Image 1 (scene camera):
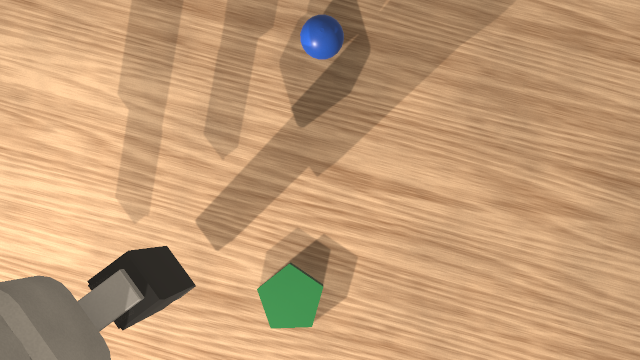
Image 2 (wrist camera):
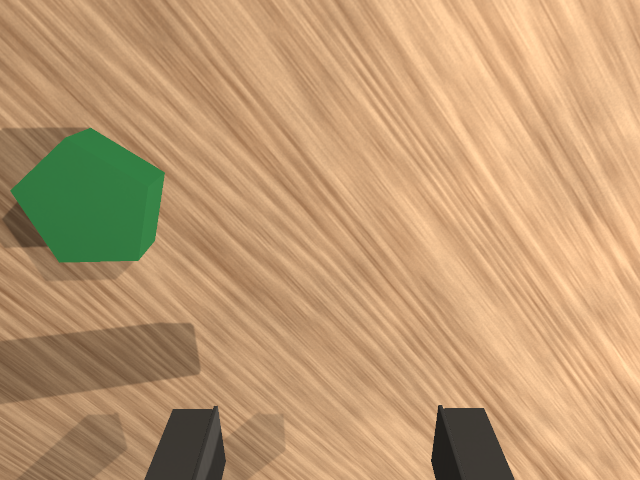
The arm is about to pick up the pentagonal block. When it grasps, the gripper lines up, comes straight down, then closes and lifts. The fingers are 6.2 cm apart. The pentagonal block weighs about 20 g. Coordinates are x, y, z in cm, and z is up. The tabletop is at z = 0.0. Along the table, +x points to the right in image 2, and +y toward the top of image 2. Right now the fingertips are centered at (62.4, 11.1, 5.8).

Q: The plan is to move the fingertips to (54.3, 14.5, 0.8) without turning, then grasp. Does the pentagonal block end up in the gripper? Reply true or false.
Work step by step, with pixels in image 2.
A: Open fingertips: (22, 251) and (191, 250)
Their height above the table: 0.8 cm
Way in: clear.
The fingers overlap it by 0.8 cm from their tips.
Width at the pads: 3.4 cm
Once gripped, the pads press on it about 20° from head-on.
Weight: about 20 g
Center of mass: (96, 201), 1.5 cm horizontally from the middle of where it's gripped
The pads can hold that.
Answer: true
